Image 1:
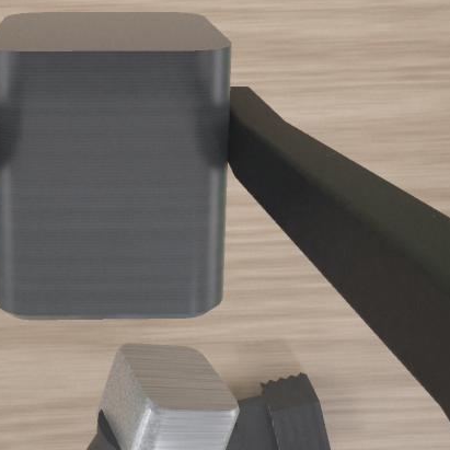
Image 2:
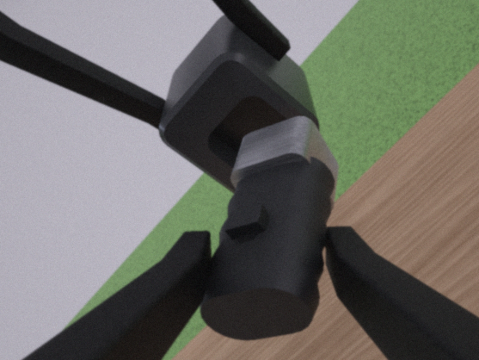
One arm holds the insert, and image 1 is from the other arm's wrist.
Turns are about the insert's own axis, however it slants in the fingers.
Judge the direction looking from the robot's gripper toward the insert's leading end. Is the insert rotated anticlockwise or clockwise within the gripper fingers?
Anticlockwise
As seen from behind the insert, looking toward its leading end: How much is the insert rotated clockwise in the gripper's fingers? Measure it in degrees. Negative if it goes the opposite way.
-28
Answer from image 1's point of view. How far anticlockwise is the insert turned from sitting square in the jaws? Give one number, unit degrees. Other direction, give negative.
-28
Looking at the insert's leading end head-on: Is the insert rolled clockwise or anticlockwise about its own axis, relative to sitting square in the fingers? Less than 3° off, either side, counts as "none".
Clockwise
